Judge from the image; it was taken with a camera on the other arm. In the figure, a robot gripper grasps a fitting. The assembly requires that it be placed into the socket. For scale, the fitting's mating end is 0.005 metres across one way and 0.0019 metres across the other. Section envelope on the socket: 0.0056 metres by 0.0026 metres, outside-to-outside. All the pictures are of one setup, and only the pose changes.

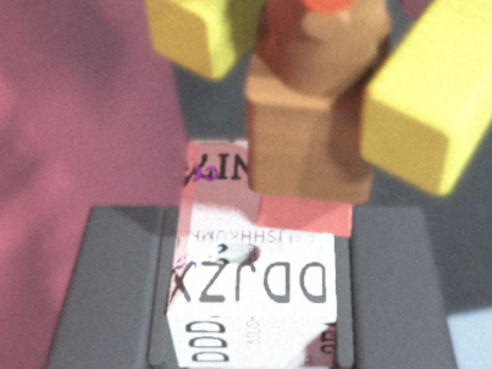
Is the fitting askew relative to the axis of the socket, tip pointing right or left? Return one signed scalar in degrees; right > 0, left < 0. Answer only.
-2
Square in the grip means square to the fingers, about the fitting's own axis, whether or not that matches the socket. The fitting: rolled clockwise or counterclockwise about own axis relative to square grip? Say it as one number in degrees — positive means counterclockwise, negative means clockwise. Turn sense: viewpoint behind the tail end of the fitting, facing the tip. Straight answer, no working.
27
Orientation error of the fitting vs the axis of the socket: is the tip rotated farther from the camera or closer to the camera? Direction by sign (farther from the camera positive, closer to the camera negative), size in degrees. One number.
5
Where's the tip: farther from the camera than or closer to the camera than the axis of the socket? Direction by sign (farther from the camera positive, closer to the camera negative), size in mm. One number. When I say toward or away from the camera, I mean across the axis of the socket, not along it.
-0.9
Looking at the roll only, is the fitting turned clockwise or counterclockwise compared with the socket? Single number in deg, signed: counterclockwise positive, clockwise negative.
-5
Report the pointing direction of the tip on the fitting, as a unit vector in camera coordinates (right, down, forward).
[-0.03, 0.67, 0.74]

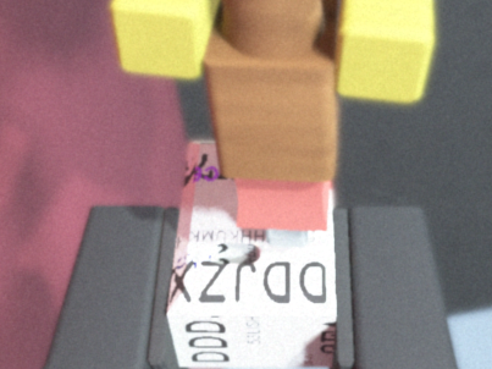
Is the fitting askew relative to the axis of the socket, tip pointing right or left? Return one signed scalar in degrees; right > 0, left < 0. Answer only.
2
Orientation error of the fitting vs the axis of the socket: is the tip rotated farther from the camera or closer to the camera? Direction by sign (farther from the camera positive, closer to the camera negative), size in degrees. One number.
-6
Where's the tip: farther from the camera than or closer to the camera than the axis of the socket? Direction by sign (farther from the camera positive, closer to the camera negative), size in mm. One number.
-1.2
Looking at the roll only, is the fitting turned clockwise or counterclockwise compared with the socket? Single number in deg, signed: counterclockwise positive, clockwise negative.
-5
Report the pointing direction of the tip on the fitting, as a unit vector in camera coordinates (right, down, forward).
[0.04, 0.79, 0.61]

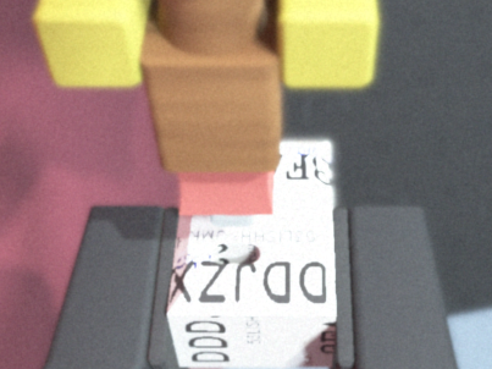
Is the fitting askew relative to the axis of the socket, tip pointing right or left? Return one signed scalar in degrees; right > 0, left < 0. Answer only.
0
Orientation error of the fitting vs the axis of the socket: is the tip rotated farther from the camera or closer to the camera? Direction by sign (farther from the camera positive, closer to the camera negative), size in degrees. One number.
0
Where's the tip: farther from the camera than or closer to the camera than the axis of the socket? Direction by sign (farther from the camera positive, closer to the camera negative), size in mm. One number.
0.0
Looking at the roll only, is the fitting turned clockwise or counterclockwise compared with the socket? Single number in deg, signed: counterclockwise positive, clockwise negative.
0
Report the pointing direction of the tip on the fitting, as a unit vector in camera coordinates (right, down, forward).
[0.01, 0.73, 0.68]

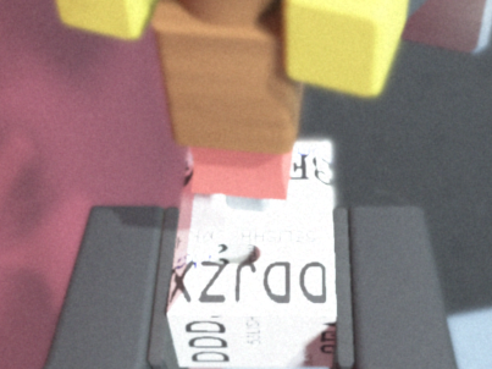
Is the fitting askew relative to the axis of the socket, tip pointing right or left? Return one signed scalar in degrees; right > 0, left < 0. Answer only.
0
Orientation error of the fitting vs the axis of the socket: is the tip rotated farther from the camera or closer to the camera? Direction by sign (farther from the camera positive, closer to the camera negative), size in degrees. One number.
0
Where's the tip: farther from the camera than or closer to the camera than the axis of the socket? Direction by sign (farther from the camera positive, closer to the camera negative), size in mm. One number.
-0.3
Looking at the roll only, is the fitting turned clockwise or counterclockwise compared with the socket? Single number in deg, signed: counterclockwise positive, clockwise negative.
-6
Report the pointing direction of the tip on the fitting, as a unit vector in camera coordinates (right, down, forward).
[0.01, 0.73, 0.68]

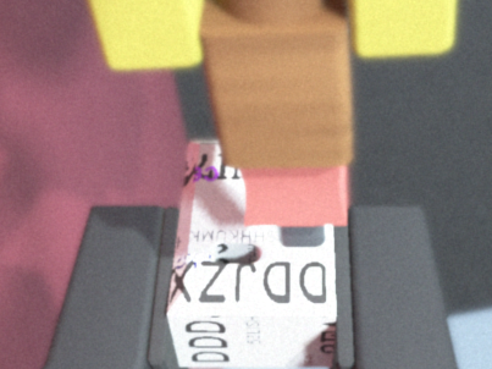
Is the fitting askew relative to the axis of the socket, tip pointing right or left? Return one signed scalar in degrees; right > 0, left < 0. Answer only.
4
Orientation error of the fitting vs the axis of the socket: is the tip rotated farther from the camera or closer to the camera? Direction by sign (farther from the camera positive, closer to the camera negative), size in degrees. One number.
-7
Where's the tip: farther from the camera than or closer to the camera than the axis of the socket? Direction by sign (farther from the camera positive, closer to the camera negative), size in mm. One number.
-5.5
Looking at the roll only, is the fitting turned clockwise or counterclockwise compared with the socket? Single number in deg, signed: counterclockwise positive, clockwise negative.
-2
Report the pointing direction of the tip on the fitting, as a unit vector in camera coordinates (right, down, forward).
[0.08, 0.80, 0.59]
